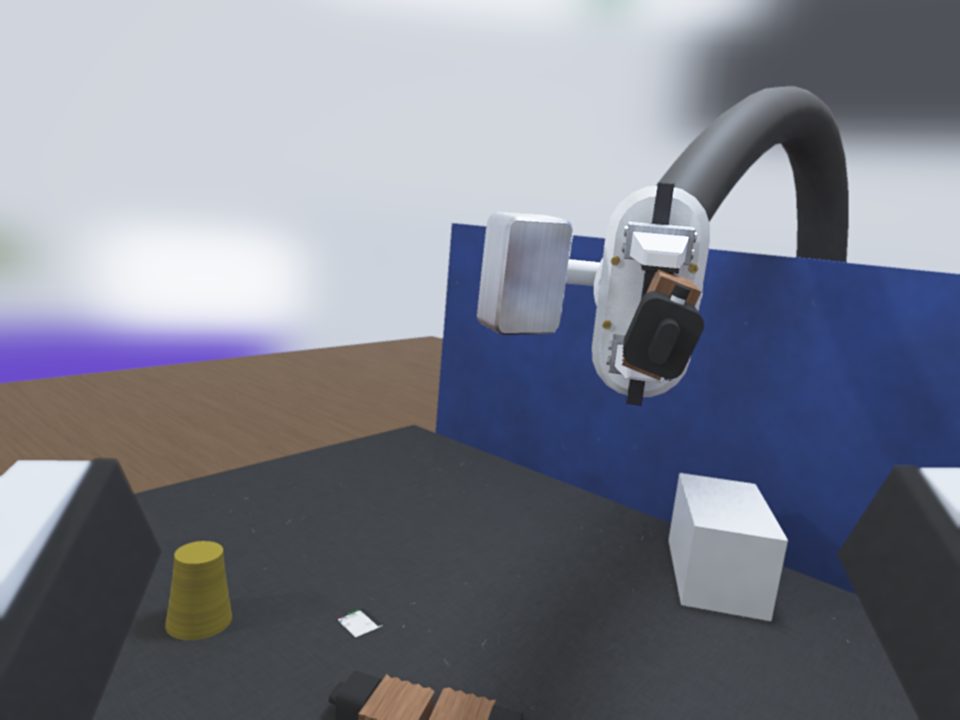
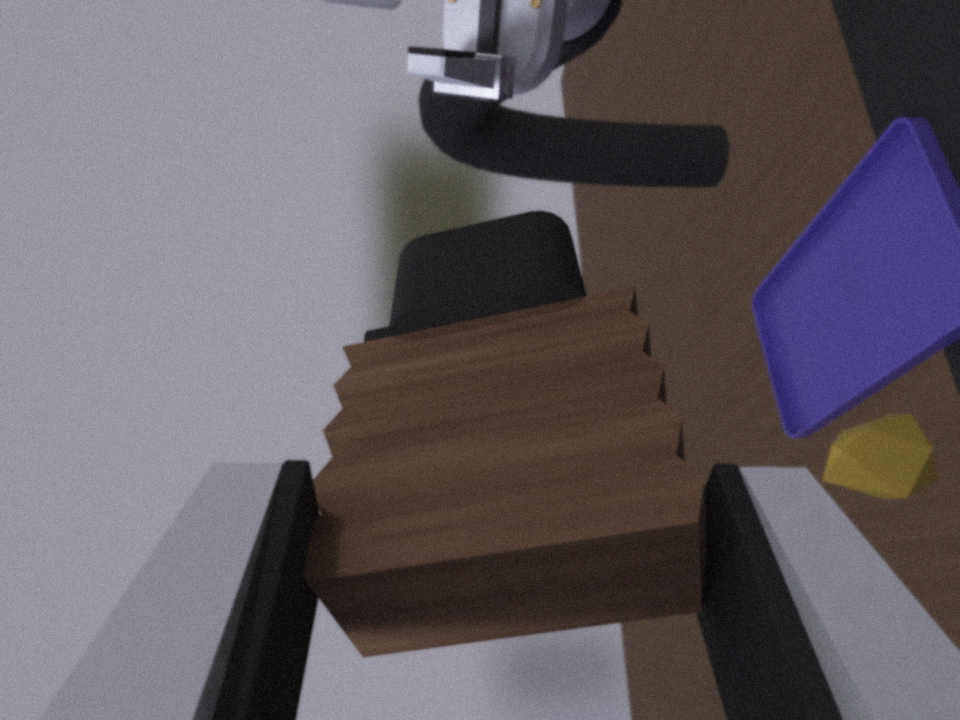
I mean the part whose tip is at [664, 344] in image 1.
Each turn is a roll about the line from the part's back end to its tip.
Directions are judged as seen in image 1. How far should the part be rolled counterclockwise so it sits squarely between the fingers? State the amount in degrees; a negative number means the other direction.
15.3

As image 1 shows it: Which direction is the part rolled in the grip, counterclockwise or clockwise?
Clockwise

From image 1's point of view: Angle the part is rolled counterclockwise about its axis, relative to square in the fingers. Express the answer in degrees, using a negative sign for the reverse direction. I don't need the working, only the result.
-15.3

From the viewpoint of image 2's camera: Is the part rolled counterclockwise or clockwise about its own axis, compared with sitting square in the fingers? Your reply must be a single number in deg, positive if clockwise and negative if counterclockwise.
-15.3

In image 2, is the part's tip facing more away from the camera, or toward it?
Away
